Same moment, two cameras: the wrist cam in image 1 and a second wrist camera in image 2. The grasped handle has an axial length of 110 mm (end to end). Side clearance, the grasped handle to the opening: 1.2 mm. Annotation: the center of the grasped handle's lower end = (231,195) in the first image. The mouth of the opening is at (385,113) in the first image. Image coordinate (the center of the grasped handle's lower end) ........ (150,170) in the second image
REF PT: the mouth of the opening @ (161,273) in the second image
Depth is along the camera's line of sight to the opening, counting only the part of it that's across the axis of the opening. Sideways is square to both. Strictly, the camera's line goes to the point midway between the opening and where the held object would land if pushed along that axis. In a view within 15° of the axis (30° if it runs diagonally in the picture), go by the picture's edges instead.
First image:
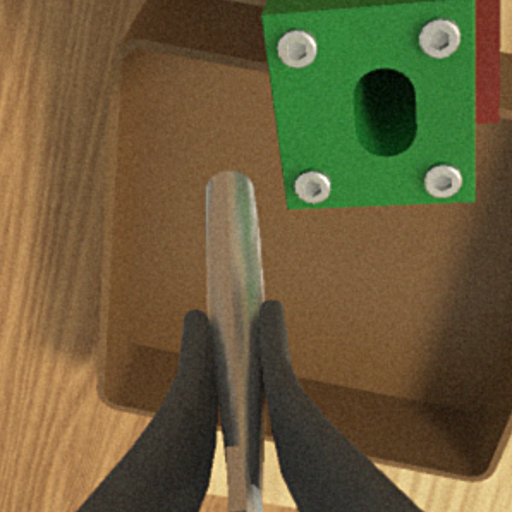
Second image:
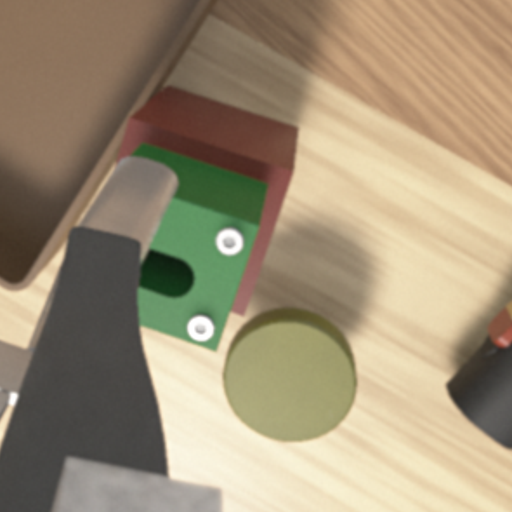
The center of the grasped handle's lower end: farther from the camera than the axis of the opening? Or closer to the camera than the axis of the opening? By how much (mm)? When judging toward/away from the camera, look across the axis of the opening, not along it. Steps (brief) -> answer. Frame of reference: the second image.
The second image: leading end at (150,170), opening at (161,273)
The first image: leading end at (231,195), opening at (385,113)
Let g be the gap along the axis, d the offset away from the second image's camera, and s the offset to the right in the second image
s ≈ -14.3 mm
In the second image it looks -19.2 mm out along the axis: 0.37 g + 0.93 d + 0.08 s = -19.2
In the first image it looks 15.8 mm out along the axis: 0.45 g + 0.07 d - 0.89 s = 15.8
Solving: g = 10.5 mm, d = -23.6 mm
Answer: closer, 23.6 mm
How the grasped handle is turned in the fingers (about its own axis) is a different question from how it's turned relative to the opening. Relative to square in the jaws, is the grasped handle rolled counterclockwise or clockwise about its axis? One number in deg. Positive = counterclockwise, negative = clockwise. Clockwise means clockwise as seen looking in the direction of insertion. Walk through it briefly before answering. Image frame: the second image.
Across its leading end, its midline runs from (133,164) to (168,176)
Square in the fingers, that would run from (133,164) to (168,176)
So it's rolled about 0°
Answer: 0
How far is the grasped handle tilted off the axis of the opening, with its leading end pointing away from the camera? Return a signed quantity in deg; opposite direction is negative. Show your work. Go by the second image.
If it were straight, the grasped handle would be seen about 17° from end-on
It's seen about 27° from end-on
Its rear end leans 27 - 17 = 10° farther from the camera, so its leading end points closer to the camera
Answer: -10
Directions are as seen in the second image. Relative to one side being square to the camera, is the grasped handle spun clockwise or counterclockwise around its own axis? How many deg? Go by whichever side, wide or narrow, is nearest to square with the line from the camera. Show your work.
Across its leading end, its midline runs from (133,164) to (168,176)
Square to the camera, that would run from (134,161) to (167,179)
So it's rolled about 12° counterclockwise
Answer: counterclockwise, 12°
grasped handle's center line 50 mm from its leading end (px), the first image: (240,381)
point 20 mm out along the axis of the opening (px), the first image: (378,173)
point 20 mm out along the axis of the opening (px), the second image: (146,304)
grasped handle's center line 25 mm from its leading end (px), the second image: (122,220)
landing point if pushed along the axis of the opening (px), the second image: (158,160)
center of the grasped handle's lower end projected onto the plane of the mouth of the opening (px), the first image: (241,165)
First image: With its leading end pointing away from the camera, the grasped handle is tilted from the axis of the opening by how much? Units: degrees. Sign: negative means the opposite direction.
3
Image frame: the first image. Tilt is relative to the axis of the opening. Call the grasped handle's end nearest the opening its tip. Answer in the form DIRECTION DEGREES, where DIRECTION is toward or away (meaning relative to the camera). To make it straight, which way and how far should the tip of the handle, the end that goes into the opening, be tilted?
toward 3
